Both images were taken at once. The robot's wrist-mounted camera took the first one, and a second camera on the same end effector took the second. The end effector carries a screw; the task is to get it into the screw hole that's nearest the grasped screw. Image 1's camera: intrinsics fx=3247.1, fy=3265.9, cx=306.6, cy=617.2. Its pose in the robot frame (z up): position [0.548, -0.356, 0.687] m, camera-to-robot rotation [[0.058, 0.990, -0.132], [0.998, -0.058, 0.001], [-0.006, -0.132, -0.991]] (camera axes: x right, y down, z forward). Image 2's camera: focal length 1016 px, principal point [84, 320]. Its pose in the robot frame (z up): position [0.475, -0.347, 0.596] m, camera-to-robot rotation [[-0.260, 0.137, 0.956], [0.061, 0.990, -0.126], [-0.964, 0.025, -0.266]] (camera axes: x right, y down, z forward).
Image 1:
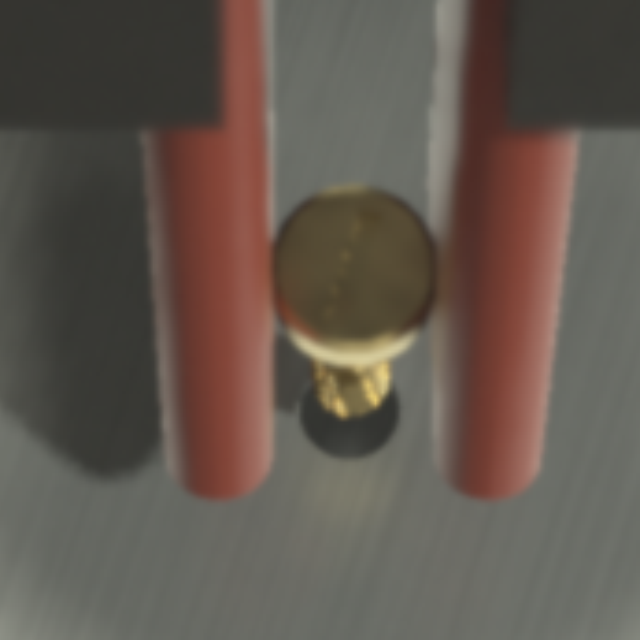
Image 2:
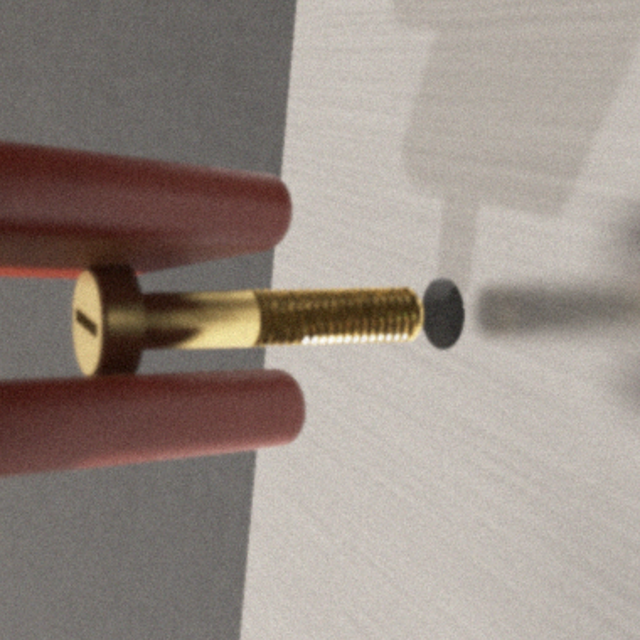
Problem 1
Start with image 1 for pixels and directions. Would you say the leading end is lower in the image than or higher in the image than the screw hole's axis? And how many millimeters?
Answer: 0.7 mm higher
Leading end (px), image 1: [350, 378]
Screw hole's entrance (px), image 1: [349, 409]
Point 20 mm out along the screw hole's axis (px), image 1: [353, 290]
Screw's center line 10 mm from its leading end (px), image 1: [352, 320]
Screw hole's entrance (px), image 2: [441, 313]
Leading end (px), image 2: [408, 314]
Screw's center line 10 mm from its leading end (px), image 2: [235, 318]
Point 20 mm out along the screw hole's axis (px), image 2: [91, 323]
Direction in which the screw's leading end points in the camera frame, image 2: [0.96, -0.03, 0.27]
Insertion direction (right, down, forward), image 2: [0.96, -0.03, 0.27]
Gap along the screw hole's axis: 2.5 mm
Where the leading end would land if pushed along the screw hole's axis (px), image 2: [449, 312]
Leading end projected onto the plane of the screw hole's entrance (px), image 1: [349, 392]
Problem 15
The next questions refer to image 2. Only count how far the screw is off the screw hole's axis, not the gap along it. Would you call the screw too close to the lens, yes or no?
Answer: Yes
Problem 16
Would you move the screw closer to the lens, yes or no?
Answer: No
